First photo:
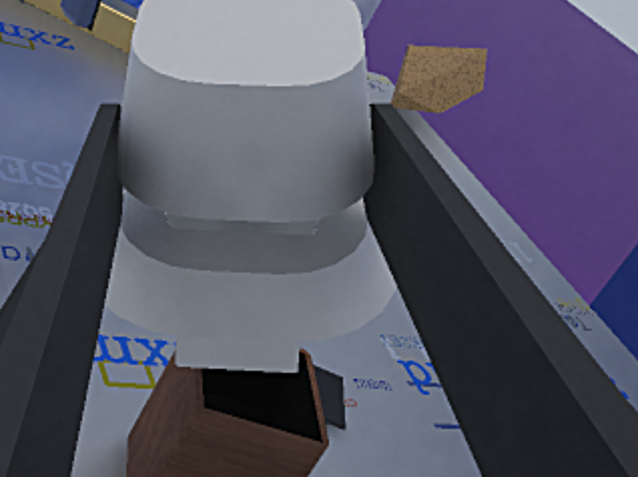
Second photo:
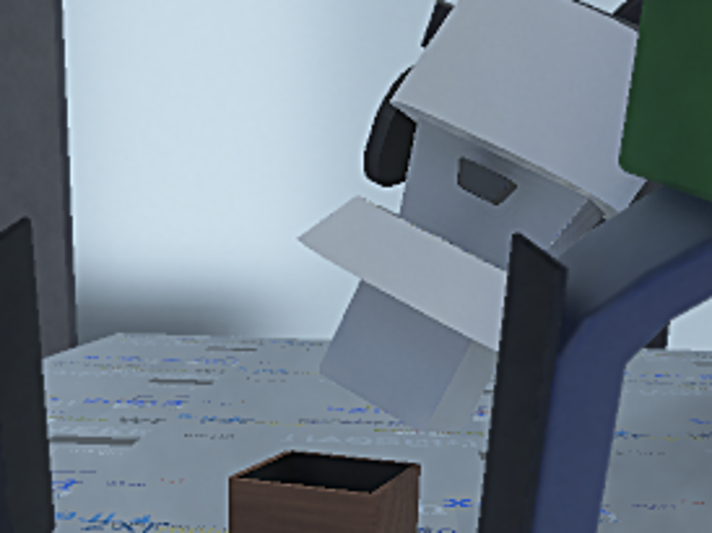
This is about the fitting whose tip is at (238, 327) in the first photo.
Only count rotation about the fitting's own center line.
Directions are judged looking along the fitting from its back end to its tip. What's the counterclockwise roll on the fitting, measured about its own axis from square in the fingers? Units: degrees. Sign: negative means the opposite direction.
-4
